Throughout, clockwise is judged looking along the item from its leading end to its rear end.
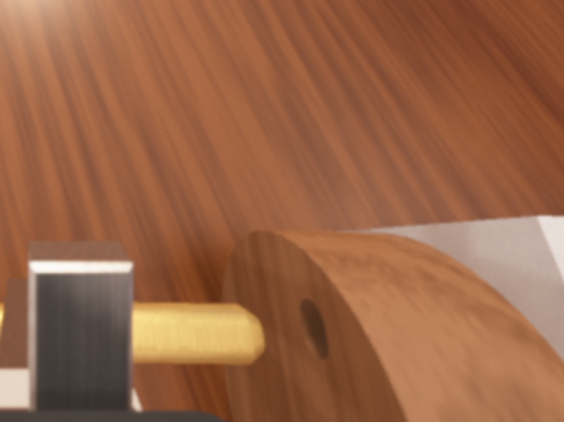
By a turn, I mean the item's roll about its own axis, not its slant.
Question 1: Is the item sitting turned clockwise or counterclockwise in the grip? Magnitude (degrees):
24° clockwise
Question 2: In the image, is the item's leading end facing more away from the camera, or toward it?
away
